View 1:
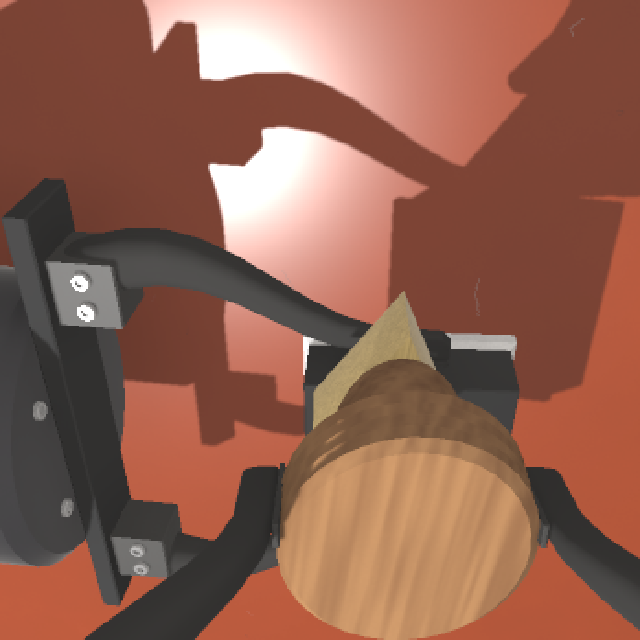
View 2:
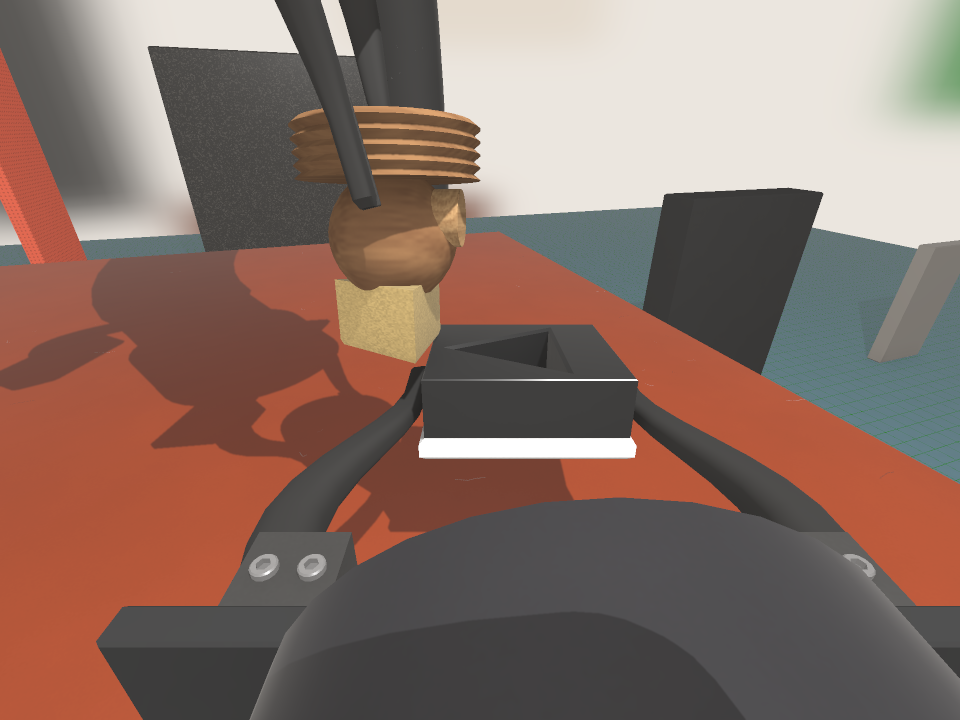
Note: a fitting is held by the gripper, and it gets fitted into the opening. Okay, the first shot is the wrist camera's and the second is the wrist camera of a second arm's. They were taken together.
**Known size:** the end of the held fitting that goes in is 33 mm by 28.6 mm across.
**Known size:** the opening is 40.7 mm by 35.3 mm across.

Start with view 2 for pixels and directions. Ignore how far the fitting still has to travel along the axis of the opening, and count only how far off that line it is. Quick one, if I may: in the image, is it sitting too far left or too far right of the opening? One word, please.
left
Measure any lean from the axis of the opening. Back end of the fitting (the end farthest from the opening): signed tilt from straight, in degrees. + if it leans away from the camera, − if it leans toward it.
3°
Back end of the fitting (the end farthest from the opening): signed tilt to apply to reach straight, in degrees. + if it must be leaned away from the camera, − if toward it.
-3°
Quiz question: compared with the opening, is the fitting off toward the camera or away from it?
Toward it
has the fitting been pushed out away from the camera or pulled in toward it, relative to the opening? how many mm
pulled in toward the camera, 4.2 mm
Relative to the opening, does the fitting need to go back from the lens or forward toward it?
Back from the lens, 4.2 mm.
